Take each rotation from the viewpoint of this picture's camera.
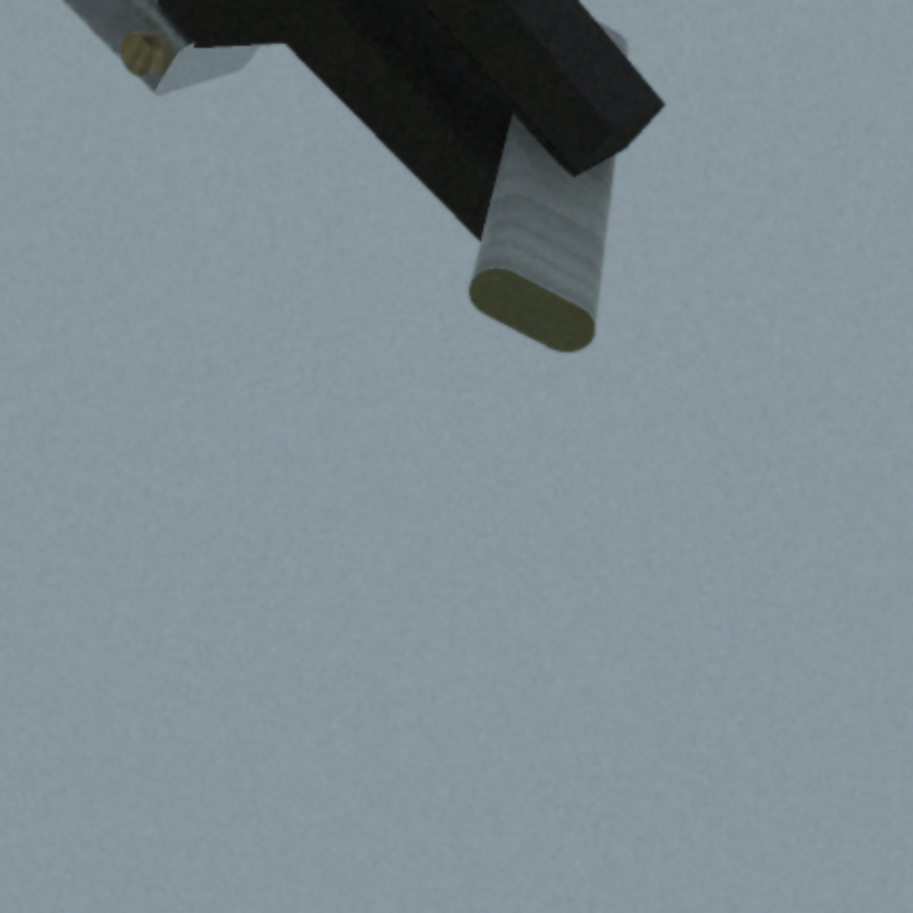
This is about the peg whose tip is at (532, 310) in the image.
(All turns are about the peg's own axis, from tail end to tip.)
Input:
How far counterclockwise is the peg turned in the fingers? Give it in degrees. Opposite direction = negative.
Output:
4
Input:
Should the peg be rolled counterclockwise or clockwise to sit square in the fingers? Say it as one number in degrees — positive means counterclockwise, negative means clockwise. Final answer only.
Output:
-4
